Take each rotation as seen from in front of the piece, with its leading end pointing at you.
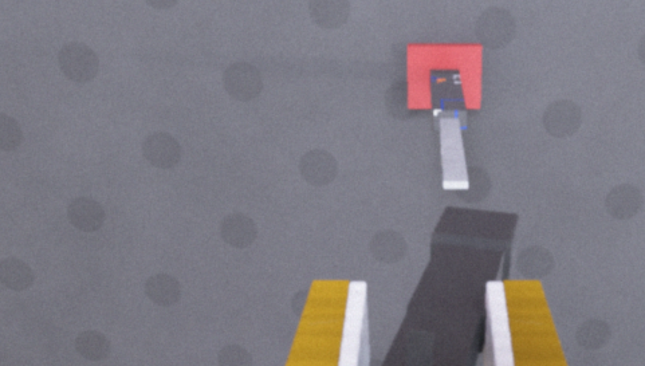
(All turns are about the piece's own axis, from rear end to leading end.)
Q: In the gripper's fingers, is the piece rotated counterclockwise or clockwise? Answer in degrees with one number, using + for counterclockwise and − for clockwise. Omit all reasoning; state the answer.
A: 2

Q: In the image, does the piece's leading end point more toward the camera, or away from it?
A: Away
